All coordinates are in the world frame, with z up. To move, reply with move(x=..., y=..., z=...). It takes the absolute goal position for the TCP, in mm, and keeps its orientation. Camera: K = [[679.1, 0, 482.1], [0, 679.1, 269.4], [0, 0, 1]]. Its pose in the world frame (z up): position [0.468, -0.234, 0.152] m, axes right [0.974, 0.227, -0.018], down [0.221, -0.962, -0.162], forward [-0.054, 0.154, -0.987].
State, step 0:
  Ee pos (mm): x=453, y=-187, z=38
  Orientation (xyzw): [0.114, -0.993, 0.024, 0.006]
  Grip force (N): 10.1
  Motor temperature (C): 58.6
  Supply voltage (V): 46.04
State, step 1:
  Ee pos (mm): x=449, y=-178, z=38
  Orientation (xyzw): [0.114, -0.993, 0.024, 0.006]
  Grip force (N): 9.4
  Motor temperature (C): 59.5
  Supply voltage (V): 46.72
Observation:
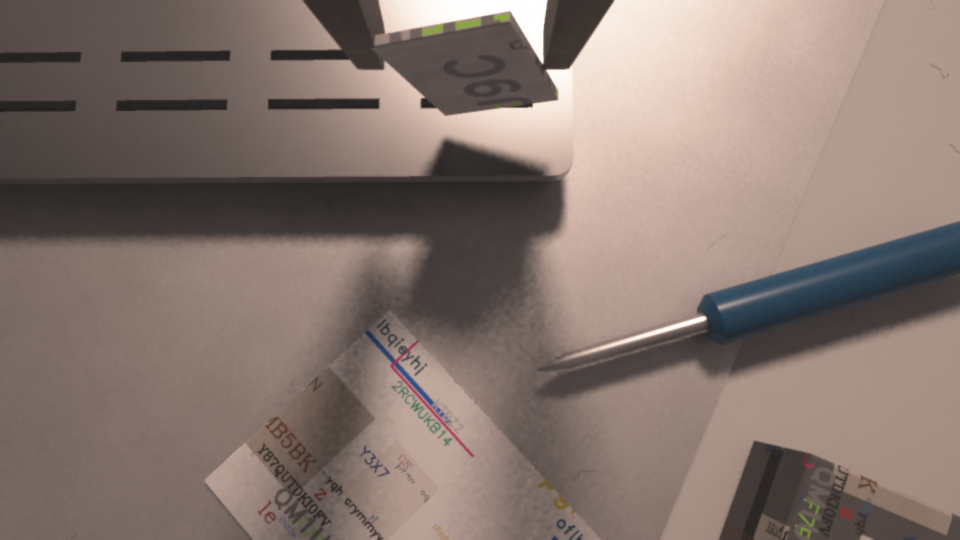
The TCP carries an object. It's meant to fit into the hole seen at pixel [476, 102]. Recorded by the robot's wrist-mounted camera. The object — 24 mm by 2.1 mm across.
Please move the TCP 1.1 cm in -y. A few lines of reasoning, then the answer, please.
Now at x=449, y=-178, z=38
Move by x=0, y=-11, z=0
x: 449 + 0 = 449
y: -178 - 11 = -189
z: 38 + 0 = 38
Answer: move(x=449, y=-189, z=38)

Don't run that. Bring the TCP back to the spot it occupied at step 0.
move(x=453, y=-187, z=38)

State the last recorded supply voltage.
46.72 V
